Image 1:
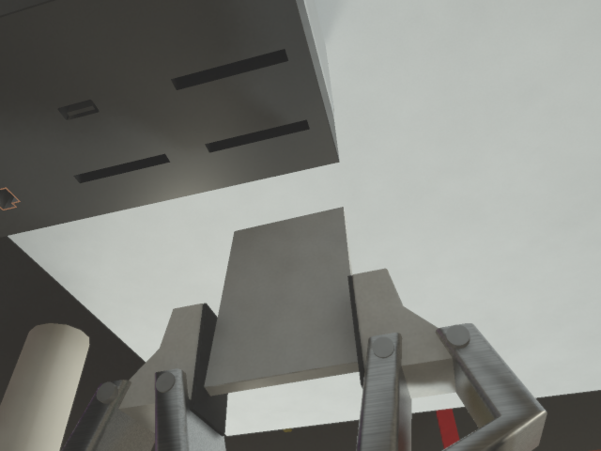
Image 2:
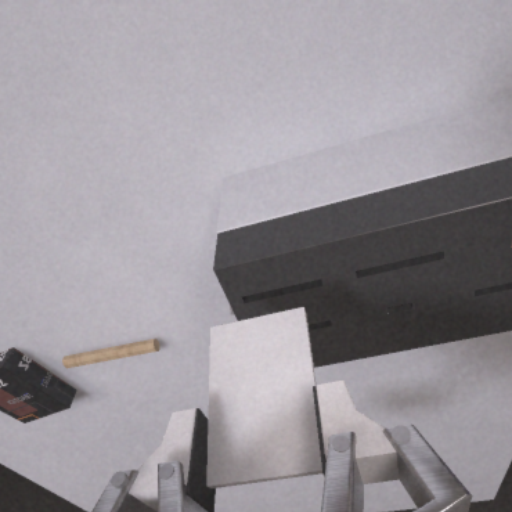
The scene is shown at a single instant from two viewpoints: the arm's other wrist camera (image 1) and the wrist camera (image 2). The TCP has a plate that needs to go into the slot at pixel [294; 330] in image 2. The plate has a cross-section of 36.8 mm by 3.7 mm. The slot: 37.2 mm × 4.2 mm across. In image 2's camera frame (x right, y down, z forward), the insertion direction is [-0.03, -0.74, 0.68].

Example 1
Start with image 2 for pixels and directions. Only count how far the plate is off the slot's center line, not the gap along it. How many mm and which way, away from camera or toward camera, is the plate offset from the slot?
38.3 mm toward the camera.

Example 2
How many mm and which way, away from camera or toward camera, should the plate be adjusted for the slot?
38.3 mm away from the camera.

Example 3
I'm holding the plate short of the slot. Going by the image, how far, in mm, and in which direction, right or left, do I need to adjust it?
15.8 mm, right

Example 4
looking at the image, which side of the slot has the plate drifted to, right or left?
left

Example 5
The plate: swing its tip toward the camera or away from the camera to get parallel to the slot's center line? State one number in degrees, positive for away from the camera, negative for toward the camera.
+10

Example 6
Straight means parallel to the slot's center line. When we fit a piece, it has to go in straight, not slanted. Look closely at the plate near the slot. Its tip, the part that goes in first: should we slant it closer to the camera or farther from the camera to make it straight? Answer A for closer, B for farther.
B

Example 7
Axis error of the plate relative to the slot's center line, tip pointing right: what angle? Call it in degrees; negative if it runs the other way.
-2

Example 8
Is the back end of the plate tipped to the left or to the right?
right

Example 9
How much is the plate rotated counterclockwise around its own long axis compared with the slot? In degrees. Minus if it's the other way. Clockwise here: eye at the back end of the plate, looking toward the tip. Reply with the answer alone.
+1

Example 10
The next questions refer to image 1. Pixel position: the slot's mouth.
(228, 70)

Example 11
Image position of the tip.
(289, 223)

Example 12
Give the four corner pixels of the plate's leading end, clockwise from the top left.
(234, 230), (343, 206), (345, 215), (238, 239)

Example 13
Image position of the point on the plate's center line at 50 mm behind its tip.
(283, 349)

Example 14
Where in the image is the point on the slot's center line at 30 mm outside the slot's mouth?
(221, 129)

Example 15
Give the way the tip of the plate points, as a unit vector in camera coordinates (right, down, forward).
[0.01, -0.60, 0.80]

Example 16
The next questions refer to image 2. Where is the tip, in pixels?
(257, 319)

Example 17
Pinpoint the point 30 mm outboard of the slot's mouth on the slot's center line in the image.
(299, 378)

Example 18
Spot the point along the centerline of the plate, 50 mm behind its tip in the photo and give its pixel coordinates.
(265, 451)

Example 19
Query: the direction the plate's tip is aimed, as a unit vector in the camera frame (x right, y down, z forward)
[-0.07, -0.85, 0.53]

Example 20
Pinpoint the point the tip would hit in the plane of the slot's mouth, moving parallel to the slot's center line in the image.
(257, 270)

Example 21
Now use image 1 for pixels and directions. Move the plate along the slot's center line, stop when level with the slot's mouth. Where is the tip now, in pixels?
(288, 162)

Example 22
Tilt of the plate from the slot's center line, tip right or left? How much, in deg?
right, 3 degrees

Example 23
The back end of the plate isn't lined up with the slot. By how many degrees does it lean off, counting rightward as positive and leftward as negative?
-3°

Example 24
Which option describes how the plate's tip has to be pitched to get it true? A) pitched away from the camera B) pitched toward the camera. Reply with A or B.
B

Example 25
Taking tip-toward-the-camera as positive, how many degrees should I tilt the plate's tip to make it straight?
10 degrees
